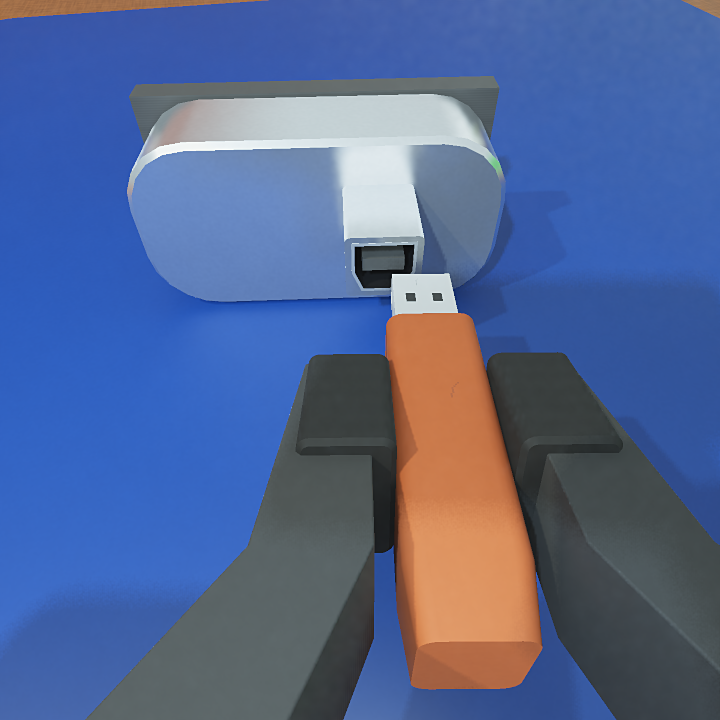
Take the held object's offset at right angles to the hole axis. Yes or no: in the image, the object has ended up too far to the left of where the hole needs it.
No
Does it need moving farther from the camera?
No.
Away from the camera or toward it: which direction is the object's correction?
Toward the camera.
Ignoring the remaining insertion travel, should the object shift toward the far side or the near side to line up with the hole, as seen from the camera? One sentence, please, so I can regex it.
It should shift toward the near side.
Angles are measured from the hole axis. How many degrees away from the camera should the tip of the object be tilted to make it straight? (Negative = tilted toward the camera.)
-6°
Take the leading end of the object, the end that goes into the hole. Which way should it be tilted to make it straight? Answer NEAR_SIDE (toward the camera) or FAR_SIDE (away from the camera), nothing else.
NEAR_SIDE
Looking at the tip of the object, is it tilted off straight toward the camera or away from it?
Away
